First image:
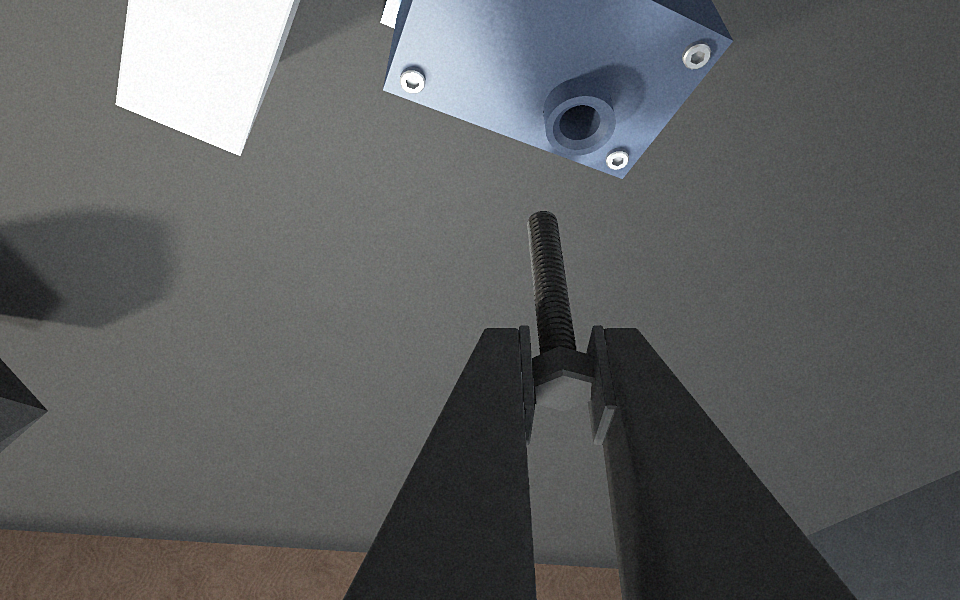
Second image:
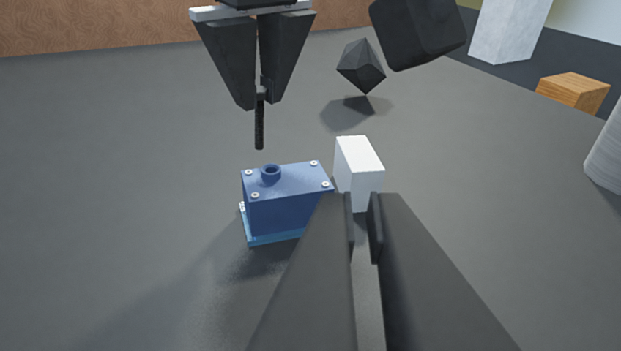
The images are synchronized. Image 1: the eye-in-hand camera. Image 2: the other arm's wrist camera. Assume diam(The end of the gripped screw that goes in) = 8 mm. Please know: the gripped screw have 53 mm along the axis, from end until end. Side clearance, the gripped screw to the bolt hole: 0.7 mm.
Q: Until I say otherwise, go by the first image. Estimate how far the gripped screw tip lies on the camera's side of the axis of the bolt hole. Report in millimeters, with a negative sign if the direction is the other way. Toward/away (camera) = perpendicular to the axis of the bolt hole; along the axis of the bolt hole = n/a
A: -24.2
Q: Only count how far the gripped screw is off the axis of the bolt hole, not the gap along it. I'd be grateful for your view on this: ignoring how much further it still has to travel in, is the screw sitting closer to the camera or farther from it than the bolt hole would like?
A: farther
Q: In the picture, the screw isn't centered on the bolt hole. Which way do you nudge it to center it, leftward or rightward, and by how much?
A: Rightward, 12.1 mm
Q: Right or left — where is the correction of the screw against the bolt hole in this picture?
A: Right
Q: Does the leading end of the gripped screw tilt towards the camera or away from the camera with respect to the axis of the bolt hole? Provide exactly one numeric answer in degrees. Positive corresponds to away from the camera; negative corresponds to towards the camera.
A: 5
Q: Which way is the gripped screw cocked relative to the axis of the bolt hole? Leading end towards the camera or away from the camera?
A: away
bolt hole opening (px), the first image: (580, 127)
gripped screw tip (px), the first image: (542, 221)
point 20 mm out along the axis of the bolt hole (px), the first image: (590, 185)
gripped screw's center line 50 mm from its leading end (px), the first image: (561, 380)
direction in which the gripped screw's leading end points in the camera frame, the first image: [-0.01, -0.73, 0.68]
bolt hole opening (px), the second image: (270, 168)
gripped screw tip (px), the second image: (259, 147)
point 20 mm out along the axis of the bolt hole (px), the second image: (270, 146)
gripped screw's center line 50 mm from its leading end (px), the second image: (259, 92)
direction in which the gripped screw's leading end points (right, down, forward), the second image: [-0.09, 0.77, 0.63]
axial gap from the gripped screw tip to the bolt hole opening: 3.9 mm
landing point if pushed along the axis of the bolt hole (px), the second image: (259, 151)
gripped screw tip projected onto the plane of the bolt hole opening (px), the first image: (541, 211)
